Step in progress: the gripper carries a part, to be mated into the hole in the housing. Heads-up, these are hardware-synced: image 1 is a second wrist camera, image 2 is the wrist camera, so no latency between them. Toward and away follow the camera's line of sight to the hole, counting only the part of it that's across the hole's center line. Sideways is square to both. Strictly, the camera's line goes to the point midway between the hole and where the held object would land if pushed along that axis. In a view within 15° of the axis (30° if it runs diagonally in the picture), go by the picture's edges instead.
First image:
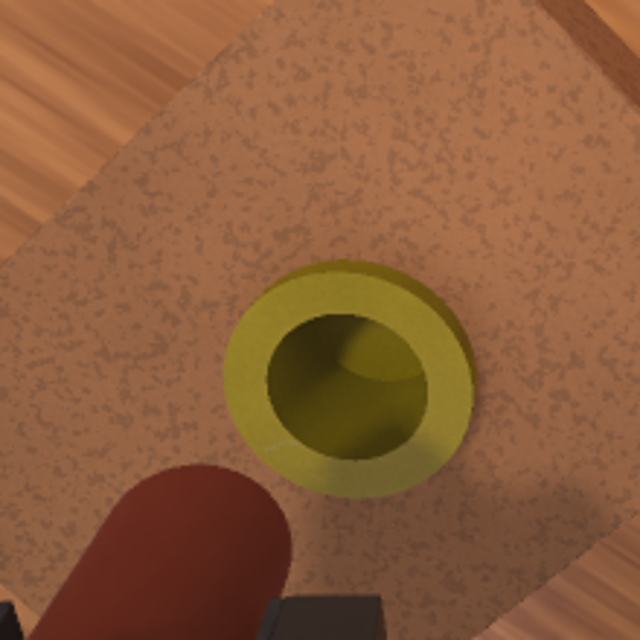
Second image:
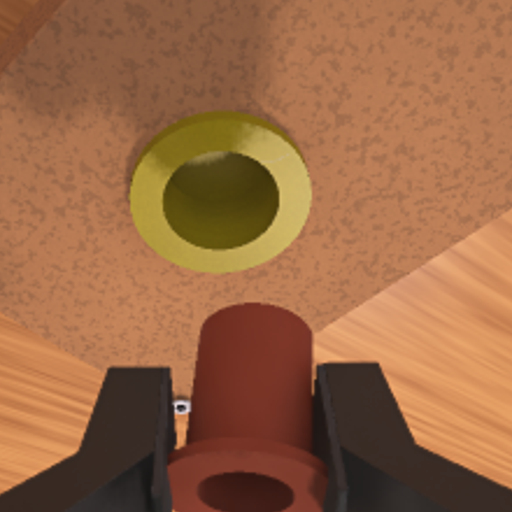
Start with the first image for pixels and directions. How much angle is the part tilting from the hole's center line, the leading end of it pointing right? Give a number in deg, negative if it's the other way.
-4
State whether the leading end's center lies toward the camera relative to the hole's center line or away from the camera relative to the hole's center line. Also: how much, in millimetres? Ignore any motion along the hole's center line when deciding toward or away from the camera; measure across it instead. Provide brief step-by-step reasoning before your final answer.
The first image: leading end at (195, 553), hole at (347, 388)
The second image: leading end at (256, 340), hole at (221, 203)
Let g be the gap along the axis, d the offset away from the first image's camera, and s the offset to the right in the first image
s ≈ -6.4 mm
In the first image it looks 19.4 mm out along the axis: 0.65 g + 0.76 d + 0.03 s = 19.4
In the second image it looks 23.6 mm out along the axis: 0.57 g - 0.69 d - 0.45 s = 23.6
Solving: g = 33.2 mm, d = -2.6 mm
Answer: toward, 2.6 mm
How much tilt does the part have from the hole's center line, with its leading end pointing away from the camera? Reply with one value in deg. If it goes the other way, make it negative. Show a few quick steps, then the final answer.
If it were straight, the part would be seen about 50° from end-on
It's seen about 41° from end-on
Its rear end leans 50 - 41 = 9° toward the camera, so its leading end points away from the camera
Answer: 9
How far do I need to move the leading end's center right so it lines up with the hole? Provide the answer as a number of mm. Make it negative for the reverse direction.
6.4
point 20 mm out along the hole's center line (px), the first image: (290, 500)
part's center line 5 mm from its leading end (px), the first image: (176, 592)
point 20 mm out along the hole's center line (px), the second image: (227, 268)
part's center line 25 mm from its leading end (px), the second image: (247, 470)
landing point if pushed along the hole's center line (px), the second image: (242, 225)
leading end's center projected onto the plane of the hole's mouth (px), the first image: (315, 353)
